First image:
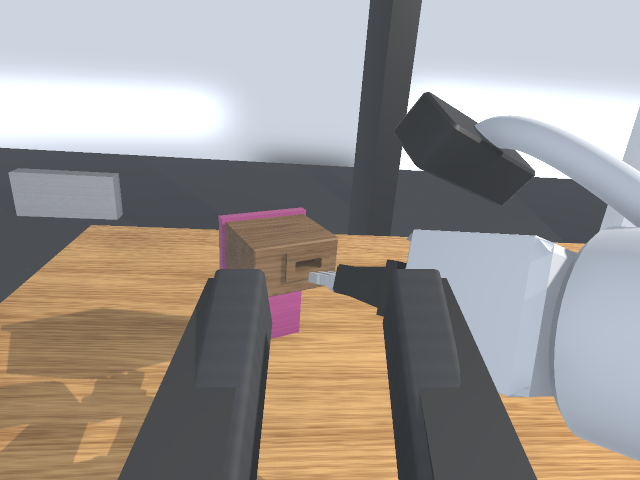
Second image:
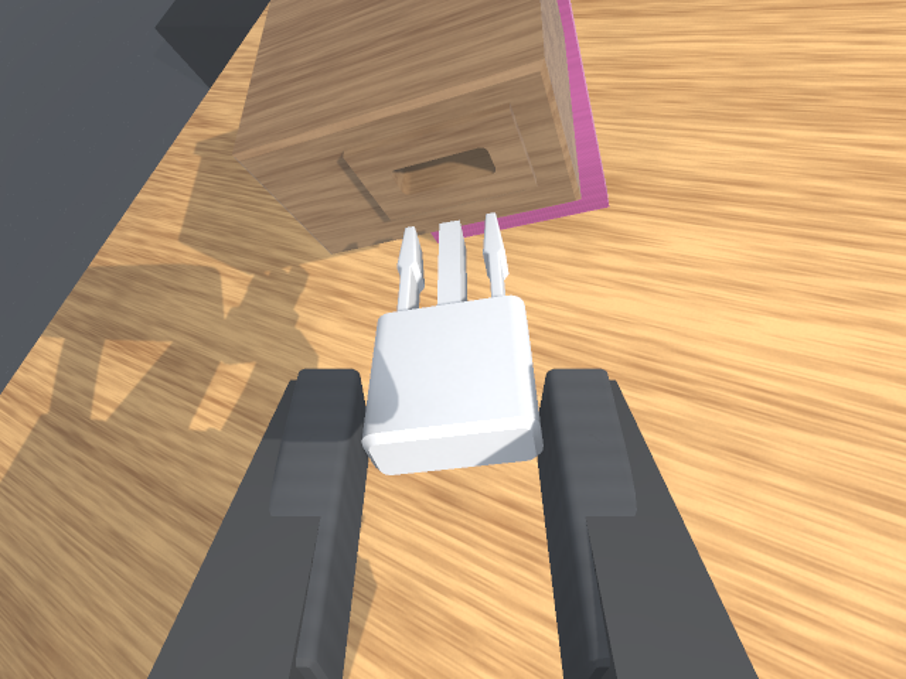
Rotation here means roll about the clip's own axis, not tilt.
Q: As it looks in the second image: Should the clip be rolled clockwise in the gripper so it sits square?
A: yes
